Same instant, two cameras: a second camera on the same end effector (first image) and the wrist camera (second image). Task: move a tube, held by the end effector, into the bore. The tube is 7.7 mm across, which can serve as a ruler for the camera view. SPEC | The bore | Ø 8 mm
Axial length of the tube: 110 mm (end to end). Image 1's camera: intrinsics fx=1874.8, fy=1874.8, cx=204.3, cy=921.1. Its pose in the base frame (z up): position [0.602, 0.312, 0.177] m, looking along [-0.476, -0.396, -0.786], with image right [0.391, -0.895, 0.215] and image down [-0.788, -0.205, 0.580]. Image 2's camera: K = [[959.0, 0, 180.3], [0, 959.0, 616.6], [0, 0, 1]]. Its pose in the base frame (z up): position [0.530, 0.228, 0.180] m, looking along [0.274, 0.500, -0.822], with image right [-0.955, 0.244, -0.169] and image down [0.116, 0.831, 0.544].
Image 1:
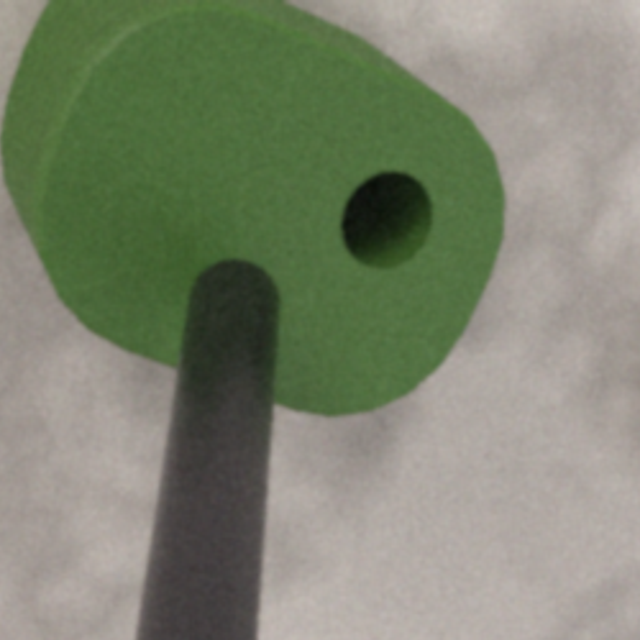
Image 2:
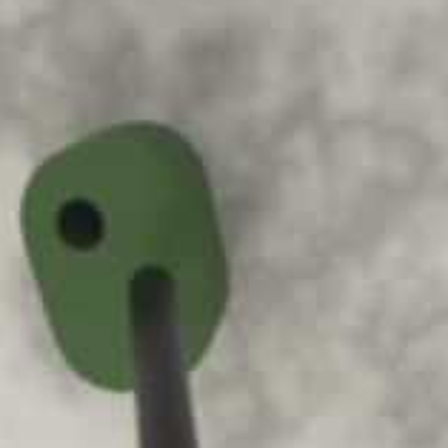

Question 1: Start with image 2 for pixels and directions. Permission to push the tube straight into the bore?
Not yet. Tilt the tube's back end 14° to the left and 9° toward the top of the picture, pivoting on its tip. Shift the tube 12.3 mm to the left and 8.2 mm toward the top of the picture. Then guide it straight in.
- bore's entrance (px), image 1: x=387, y=220
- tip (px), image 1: x=234, y=304
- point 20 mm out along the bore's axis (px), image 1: x=464, y=297
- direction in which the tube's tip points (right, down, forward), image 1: [0.06, -0.66, 0.75]
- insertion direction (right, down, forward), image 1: [-0.21, -0.58, 0.79]
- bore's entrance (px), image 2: x=80, y=225
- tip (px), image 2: x=151, y=289
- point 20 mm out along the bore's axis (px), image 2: x=44, y=255
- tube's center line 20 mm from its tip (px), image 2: x=157, y=348
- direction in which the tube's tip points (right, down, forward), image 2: [-0.07, -0.68, 0.73]
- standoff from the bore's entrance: 4.3 mm
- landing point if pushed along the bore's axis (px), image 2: x=156, y=282
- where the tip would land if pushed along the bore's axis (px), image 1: x=222, y=288
